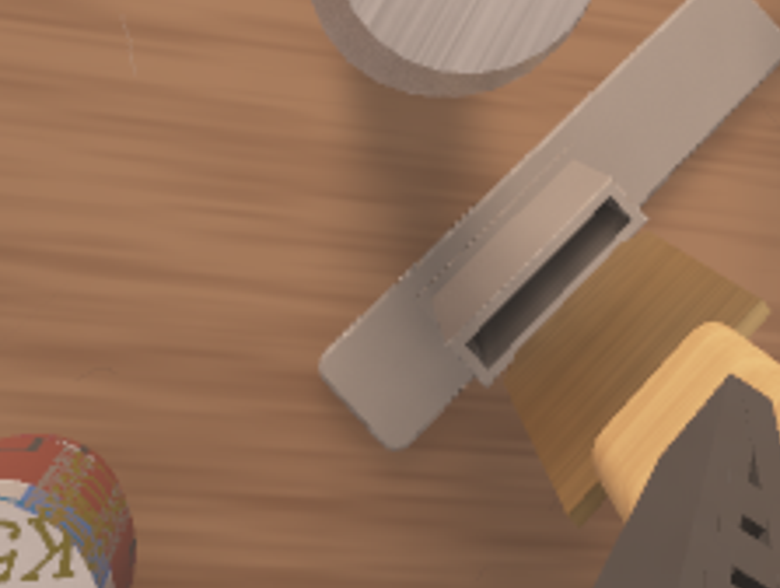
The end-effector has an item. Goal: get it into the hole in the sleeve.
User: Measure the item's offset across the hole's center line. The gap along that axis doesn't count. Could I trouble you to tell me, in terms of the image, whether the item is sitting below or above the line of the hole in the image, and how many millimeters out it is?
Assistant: Above, 1 mm
